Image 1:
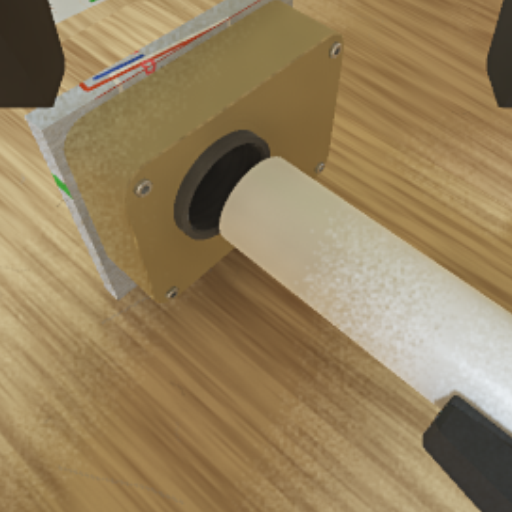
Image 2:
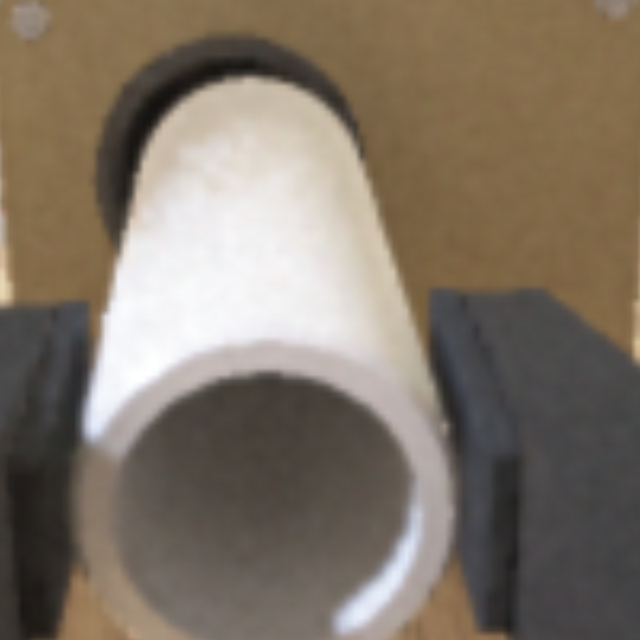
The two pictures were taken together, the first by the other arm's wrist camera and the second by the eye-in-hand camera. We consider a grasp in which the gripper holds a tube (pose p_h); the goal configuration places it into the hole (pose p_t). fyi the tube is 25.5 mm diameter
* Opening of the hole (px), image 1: [228, 190]
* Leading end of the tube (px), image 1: [254, 199]
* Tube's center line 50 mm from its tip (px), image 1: [417, 318]
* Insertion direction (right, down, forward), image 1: [-0.74, -0.56, 0.38]
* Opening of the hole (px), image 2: [229, 180]
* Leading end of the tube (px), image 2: [250, 193]
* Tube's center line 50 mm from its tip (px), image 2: [256, 330]
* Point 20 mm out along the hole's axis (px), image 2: [228, 223]
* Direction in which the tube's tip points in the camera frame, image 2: [0.02, -0.43, 0.90]
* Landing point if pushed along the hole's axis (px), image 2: [250, 178]
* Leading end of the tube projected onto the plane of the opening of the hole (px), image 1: [235, 184]

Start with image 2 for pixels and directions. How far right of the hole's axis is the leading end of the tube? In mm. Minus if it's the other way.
+2.4

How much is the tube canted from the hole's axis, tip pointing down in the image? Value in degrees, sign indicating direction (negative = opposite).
0
